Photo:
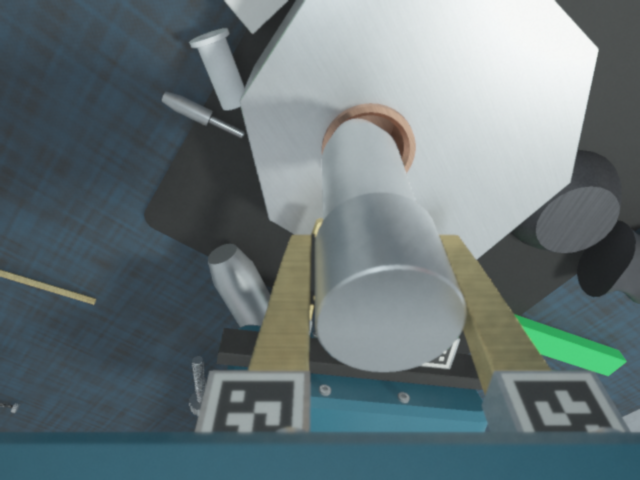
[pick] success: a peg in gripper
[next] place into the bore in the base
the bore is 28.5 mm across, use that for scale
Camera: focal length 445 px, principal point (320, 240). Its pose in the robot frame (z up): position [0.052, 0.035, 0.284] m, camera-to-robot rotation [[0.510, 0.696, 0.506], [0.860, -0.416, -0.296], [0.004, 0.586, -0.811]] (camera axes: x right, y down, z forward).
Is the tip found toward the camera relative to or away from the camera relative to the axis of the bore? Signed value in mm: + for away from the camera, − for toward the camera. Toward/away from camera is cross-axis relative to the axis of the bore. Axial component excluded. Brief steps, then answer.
Tip at (356, 142), bore at (368, 152)
Gap along the axis ≈ 10.6 mm
Pushed straight in, it lands at (354, 131)
Its miss has a component of 24.0 px toward the camera
Scale that way ≈ 2.4 px/mm
Offset = 24.0 / 2.4 = 10.0 mm
So: -10.0

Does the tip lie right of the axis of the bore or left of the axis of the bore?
left

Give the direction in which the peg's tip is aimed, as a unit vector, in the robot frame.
[0.00, 0.00, -1.00]

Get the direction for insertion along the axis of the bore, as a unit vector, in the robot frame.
[0.00, 0.00, -1.00]

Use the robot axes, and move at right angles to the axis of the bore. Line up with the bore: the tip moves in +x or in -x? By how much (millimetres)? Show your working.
Move right ≈ 3.7 mm, along [0.29, 0.96, 0.00]
Move away from the camera ≈ 10.0 mm, along [0.96, -0.29, 0.00]
x: 3.7 × 0.29 + 10.0 × 0.96 = 10.7 mm
So: +x, 10.7 mm

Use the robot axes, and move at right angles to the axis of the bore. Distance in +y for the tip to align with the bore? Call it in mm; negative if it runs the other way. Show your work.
Move right ≈ 3.7 mm, along [0.29, 0.96, 0.00]
Move away from the camera ≈ 10.0 mm, along [0.96, -0.29, 0.00]
y: 3.7 × 0.96 + 10.0 × -0.29 = 0.7 mm
So: +0.7

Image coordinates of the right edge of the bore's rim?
(404, 144)

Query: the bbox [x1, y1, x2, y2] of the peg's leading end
[332, 118, 380, 164]

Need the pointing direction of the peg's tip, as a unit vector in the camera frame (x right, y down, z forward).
[-0.01, -0.59, 0.81]

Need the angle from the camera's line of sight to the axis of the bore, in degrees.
25°

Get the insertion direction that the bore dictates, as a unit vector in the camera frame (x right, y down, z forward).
[0.00, -0.59, 0.81]

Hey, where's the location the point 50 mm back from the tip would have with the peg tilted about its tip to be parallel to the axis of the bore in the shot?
(369, 217)
